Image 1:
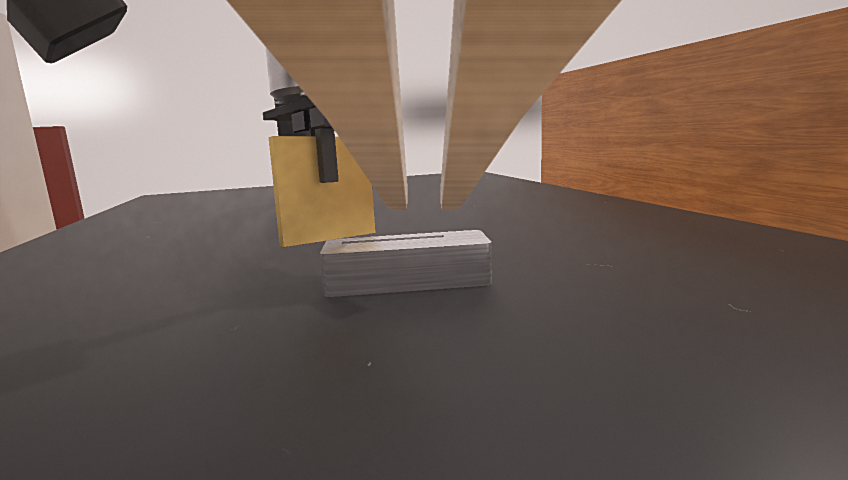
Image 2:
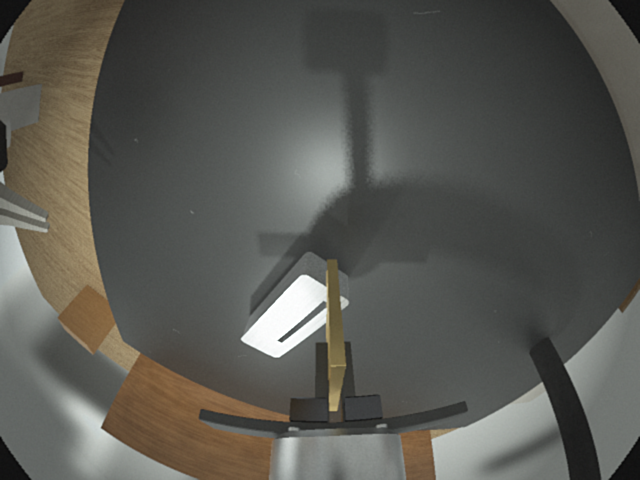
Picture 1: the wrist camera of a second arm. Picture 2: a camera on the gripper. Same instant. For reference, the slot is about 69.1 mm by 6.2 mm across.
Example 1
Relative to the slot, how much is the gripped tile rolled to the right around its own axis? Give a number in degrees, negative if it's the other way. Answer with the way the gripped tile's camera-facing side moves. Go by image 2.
-37
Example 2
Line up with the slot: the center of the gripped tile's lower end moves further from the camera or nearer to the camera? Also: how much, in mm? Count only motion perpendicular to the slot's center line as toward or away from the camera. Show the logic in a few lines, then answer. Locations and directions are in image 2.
Image 2: leading end at [330, 299], slot at [300, 325]
Image 1: leading end at [330, 239], slot at [393, 239]
Let g be the gap along the axis, d the offset away from image 2's camera, and s the offset to the right in image 2
s ≈ 19.7 mm
In image 2 it looks -20.7 mm out along the axis: 0.79 g + 0.62 d - 0.04 s = -20.7
In image 1 it looks -41.3 mm across the axis (right is positive): 0.86 d - 0.52 s = -41.3
Solving: g = 3.1 mm, d = -36.1 mm
=> Further, 36.1 mm
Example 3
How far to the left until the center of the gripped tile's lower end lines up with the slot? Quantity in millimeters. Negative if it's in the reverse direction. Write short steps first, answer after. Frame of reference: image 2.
Leading end at [330, 299], slot at [300, 325]
Gap along the axis ≈ 3.2 mm
Pushed straight in, it lands at [330, 296]
Its miss has a component of 26.8 px to the right
Scale that way ≈ 1.36 px/mm
Offset = 26.8 / 1.36 = 19.7 mm
=> 19.7
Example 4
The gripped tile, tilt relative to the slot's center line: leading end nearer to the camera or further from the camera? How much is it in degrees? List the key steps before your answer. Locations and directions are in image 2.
If it were straight, the gripped tile would be seen about 45° from end-on
It's seen about 48° from end-on
Its tail end leans 48 - 45 = 3° further from the camera, so its leading end points nearer to the camera
=> Nearer, 3 deg
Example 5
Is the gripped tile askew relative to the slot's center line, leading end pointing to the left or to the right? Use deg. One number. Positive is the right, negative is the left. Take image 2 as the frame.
-5
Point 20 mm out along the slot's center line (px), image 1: [391, 210]
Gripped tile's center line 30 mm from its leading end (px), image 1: [326, 194]
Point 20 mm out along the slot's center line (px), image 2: [296, 345]
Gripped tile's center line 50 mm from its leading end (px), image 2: [333, 366]
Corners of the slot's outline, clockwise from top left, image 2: [276, 340], [323, 300], [330, 304], [281, 343]
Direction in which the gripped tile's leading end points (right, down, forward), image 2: [0.00, -0.54, 0.84]
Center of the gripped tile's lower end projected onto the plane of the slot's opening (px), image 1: [331, 244]
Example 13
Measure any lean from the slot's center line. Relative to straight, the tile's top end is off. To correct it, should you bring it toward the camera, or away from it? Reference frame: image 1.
toward
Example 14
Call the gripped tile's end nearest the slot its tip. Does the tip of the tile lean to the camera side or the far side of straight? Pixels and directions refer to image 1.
It leans to the camera side, by 5°.
